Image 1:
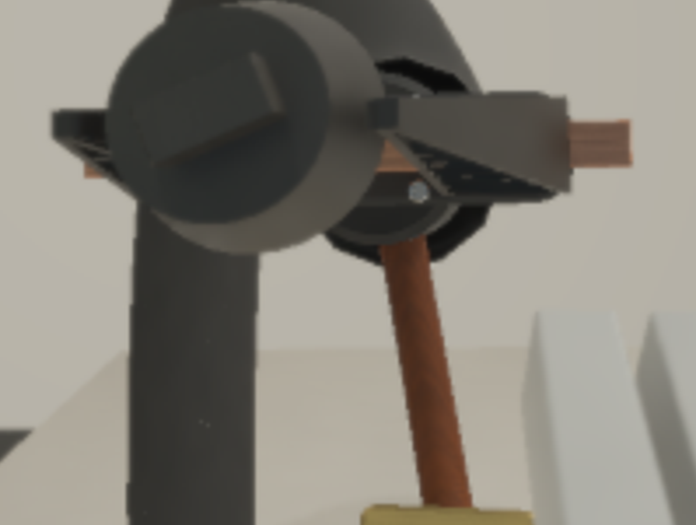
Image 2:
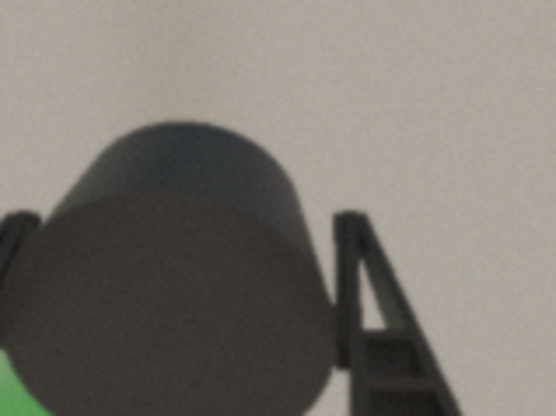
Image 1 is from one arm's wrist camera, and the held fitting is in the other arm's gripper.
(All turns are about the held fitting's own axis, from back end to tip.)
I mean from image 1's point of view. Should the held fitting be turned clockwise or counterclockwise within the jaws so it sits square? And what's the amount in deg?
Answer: 21° clockwise
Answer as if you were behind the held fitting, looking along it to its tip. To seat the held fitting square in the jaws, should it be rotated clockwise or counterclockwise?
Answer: Counterclockwise
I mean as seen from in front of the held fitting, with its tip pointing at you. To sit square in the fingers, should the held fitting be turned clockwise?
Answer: Yes
